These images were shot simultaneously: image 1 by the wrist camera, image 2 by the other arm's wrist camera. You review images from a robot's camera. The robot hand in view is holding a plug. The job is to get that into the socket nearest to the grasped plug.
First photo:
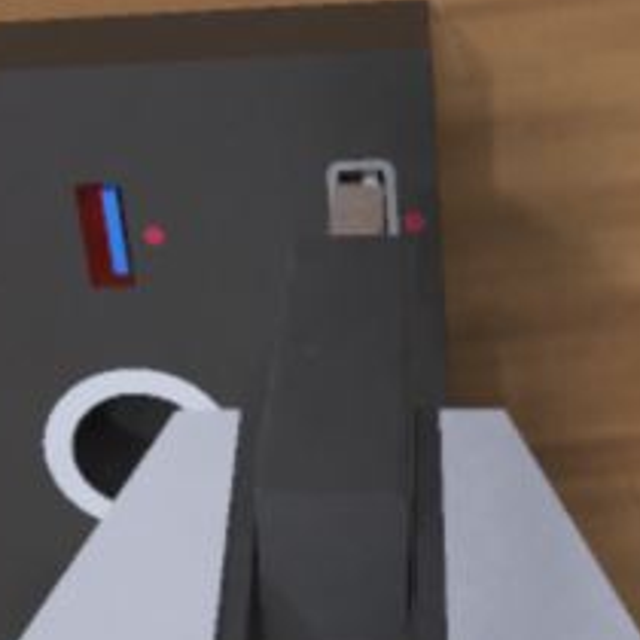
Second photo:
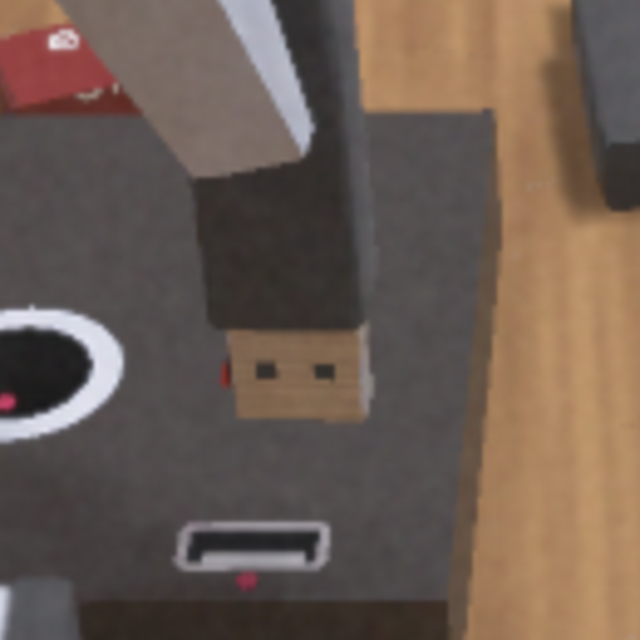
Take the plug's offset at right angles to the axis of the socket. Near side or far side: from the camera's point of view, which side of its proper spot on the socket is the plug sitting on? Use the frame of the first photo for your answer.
Near side
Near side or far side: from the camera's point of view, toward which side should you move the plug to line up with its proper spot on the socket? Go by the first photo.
Far side
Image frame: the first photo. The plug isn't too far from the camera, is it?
No, it isn't.
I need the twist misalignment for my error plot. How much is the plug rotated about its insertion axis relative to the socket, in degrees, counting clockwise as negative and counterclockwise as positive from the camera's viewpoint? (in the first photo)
-3°
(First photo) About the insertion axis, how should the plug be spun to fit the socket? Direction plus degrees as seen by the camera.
CCW 3°
